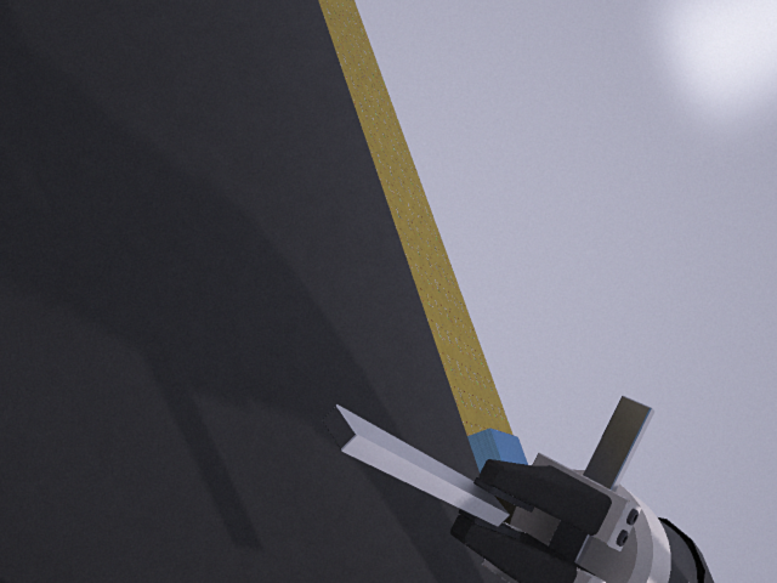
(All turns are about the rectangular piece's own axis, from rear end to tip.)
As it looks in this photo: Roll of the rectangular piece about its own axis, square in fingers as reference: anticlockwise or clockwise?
clockwise
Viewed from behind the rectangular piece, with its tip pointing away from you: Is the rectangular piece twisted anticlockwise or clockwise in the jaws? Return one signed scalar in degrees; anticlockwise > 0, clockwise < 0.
19
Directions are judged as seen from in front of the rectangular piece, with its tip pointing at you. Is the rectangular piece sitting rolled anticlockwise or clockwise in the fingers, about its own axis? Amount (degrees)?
19° clockwise
